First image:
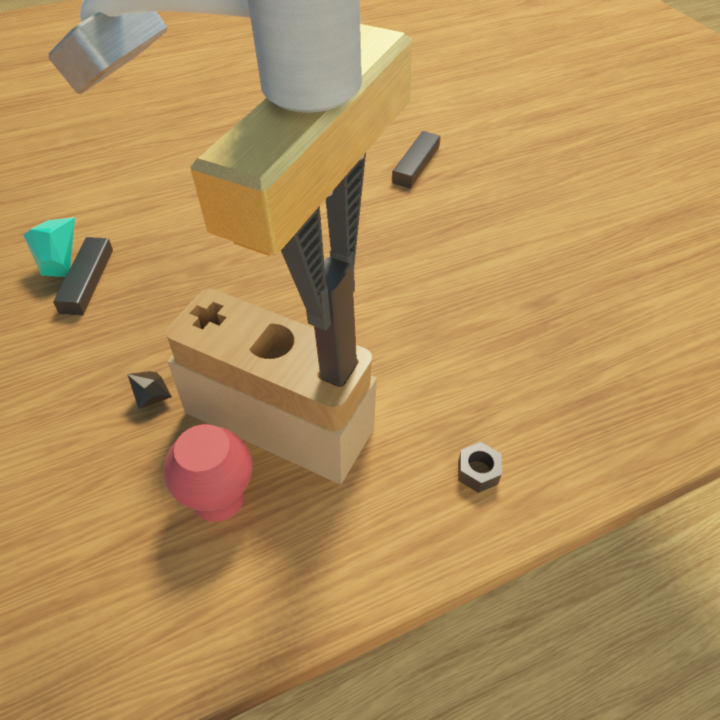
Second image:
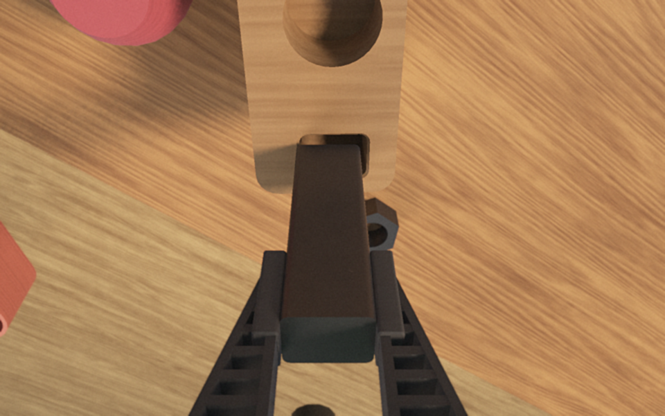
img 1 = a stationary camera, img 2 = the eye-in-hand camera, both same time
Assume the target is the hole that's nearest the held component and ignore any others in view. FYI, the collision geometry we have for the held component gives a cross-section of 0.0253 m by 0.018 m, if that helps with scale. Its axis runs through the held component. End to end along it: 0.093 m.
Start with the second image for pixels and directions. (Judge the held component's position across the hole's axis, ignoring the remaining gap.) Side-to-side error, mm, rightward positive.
-2.3 mm
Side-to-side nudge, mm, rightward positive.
2.3 mm
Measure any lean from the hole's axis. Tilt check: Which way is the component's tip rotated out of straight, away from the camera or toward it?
The tip is rotated 2° away from the camera.
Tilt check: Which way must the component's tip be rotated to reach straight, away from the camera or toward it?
The tip must be rotated 2° toward the camera.
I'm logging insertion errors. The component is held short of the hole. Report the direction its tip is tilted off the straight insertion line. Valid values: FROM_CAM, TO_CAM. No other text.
FROM_CAM
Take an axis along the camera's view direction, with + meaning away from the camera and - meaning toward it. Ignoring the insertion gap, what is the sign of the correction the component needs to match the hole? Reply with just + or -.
-
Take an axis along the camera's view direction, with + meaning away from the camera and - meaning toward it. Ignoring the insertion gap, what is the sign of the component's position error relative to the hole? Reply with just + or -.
+
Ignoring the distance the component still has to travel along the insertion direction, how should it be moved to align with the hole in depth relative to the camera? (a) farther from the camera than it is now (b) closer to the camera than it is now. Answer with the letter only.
b
